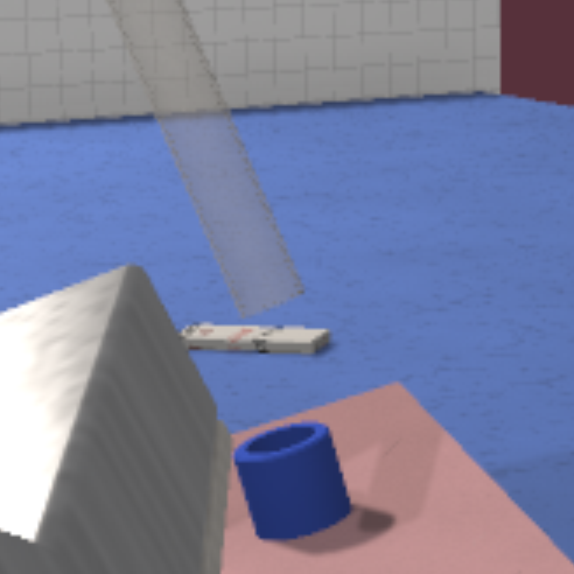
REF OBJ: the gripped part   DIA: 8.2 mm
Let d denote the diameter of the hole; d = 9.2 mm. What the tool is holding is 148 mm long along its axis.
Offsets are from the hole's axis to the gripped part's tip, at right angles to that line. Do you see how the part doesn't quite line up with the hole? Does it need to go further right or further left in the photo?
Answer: It needs to go further left.
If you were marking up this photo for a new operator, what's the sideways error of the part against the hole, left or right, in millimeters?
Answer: Right, 3.8 mm
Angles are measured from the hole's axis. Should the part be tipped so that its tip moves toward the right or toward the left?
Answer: Its tip should move toward the left.
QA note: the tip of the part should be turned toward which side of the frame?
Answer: Left
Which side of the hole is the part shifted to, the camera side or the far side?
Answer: The camera side, 16.7 mm.
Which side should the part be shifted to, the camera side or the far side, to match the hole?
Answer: The far side, 16.7 mm.
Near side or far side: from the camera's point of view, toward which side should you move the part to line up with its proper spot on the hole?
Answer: Far side
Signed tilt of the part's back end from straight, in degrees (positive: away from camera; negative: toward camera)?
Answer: +9.3°
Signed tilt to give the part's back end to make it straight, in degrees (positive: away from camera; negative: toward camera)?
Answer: -9.3°
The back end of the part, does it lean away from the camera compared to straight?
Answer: Yes
